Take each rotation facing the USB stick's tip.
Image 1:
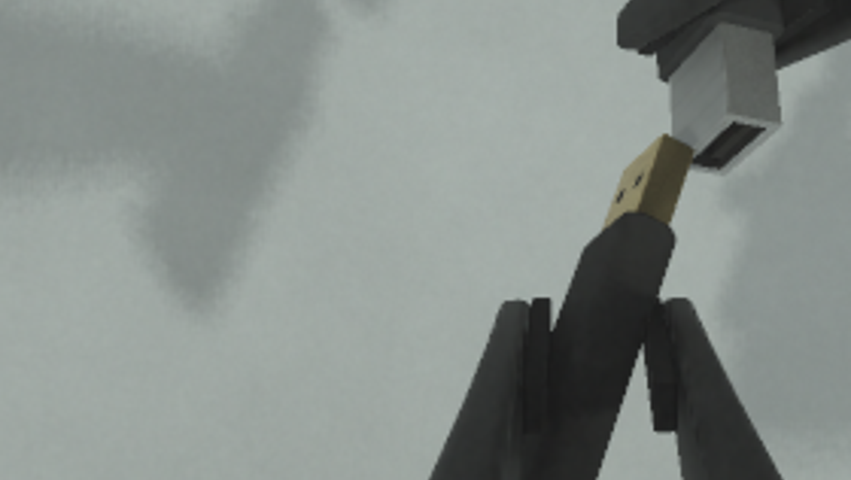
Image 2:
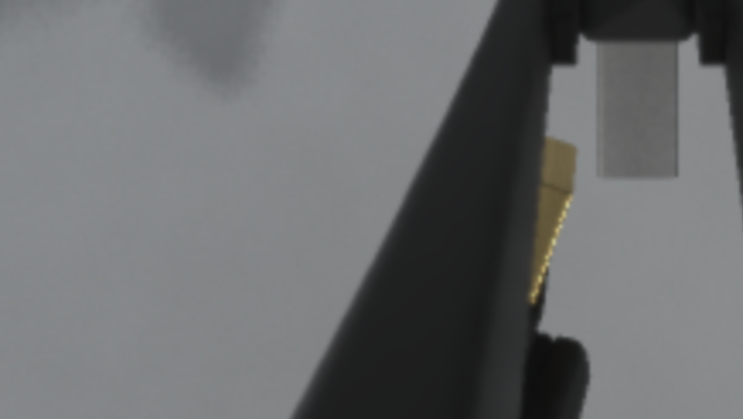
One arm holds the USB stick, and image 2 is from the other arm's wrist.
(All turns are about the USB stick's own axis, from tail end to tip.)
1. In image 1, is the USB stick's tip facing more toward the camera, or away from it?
away

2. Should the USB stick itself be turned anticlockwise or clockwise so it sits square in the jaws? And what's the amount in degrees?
24 deg clockwise
